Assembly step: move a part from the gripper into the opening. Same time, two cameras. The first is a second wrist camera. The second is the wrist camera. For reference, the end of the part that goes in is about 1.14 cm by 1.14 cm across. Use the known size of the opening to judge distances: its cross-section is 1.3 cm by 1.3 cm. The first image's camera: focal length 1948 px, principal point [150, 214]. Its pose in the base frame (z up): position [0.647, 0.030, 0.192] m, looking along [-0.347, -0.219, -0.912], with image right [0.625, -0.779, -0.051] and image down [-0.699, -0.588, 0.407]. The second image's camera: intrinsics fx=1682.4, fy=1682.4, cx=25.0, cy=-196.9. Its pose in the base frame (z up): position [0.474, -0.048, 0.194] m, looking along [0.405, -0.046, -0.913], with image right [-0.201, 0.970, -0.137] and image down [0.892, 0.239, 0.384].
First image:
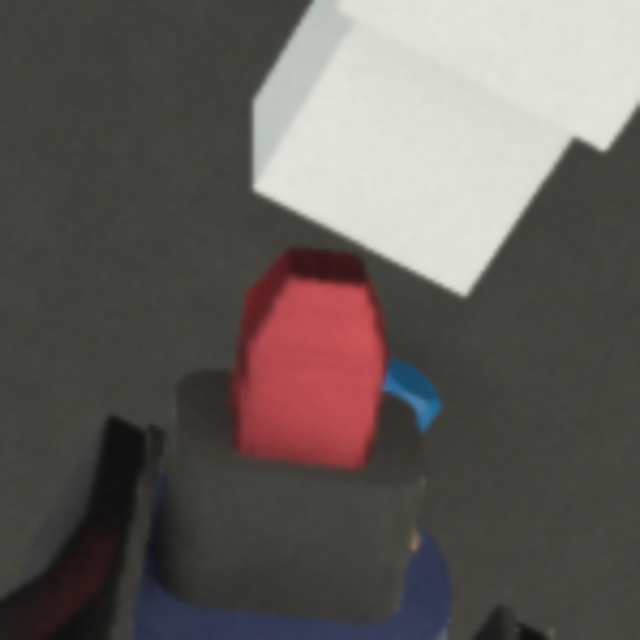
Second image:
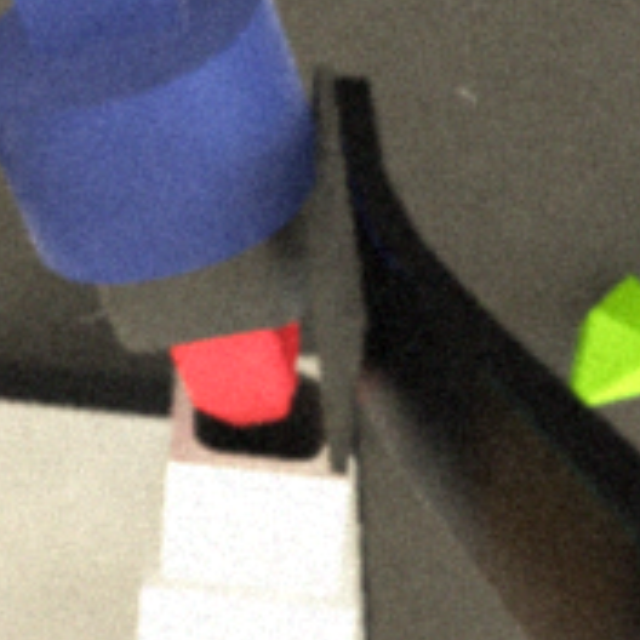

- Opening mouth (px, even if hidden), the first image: [354, 194]
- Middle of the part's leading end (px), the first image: [326, 266]
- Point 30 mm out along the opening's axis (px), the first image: [179, 472]
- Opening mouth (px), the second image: [258, 410]
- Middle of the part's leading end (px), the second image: [260, 400]
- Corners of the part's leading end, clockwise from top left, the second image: [234, 385], [288, 375], [287, 416], [231, 425]
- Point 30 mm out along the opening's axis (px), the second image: [278, 183]
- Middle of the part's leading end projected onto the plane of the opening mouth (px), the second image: [257, 437]
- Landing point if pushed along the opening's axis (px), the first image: [358, 215]
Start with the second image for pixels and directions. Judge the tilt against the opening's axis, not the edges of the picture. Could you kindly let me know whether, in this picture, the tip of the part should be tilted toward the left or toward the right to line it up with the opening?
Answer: The tip should be tilted toward the left.
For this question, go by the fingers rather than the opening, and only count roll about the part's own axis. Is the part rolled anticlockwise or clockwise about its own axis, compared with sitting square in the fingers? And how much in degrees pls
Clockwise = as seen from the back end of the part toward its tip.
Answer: 5° clockwise
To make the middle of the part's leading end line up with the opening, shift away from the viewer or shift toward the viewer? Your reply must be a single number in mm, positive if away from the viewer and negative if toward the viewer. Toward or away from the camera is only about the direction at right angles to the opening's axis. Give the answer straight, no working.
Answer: 4.1
